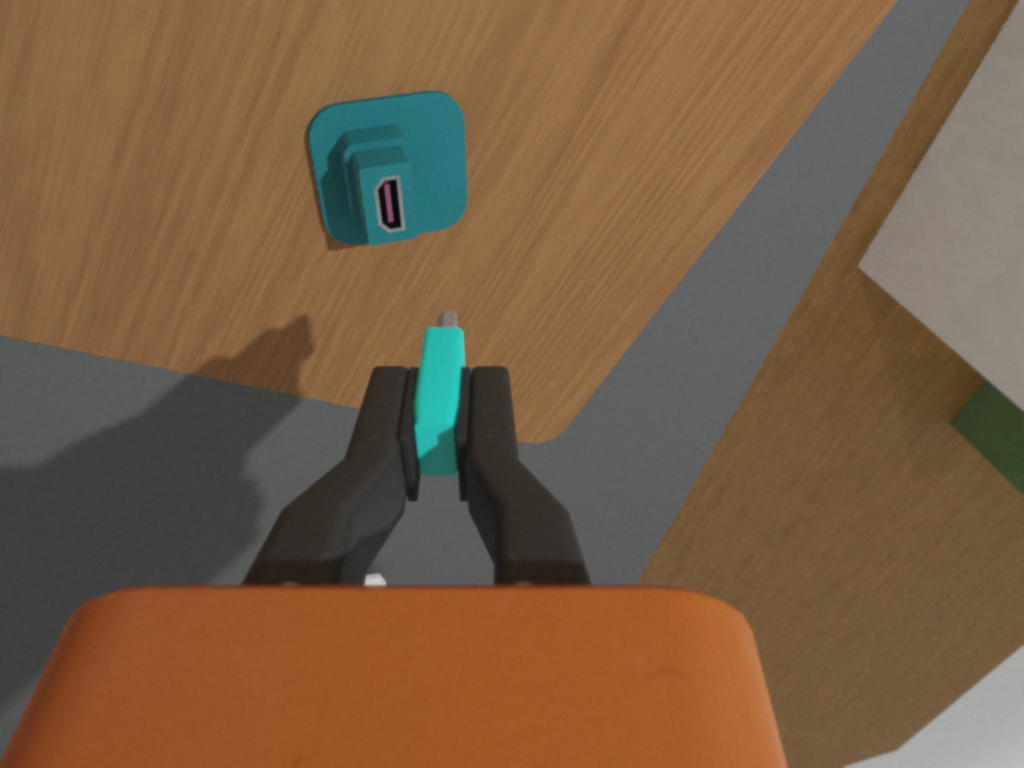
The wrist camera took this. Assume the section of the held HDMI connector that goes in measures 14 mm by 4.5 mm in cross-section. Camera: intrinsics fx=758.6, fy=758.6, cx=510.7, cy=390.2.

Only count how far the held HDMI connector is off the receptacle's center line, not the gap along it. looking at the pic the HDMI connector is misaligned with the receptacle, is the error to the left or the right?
to the right
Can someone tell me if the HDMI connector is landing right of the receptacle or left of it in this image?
It's landing right of it.
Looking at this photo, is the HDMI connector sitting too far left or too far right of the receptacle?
It's sitting too far right.
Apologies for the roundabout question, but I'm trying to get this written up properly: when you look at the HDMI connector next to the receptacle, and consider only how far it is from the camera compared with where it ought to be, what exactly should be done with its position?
Move it closer to the camera
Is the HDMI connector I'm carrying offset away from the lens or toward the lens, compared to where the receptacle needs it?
It's offset away from the lens.
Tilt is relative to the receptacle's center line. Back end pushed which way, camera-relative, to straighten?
Away from the camera.
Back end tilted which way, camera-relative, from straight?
Toward the camera.
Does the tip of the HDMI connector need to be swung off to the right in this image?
No.
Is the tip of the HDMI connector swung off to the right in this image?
Yes.
